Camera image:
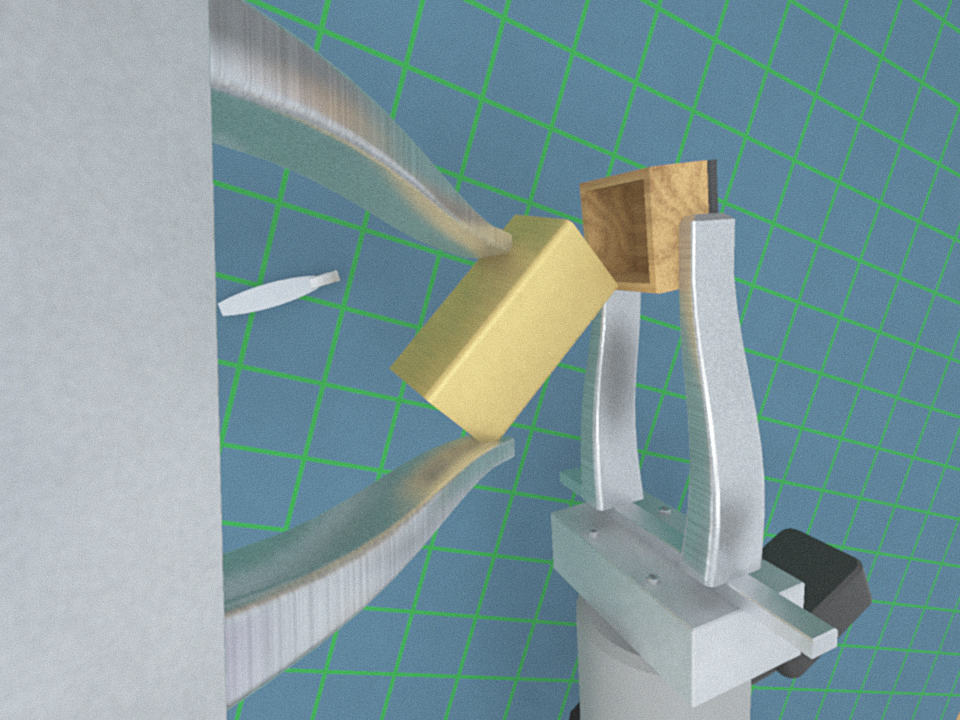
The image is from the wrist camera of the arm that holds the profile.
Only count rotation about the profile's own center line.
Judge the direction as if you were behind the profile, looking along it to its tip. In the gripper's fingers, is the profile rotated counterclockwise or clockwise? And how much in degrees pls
Clockwise, 24 degrees

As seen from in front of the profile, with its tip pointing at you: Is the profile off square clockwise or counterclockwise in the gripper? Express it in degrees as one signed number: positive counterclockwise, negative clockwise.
24

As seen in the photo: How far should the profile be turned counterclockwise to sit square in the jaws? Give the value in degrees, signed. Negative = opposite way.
24

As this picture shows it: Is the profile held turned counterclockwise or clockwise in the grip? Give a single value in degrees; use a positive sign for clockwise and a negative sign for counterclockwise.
24
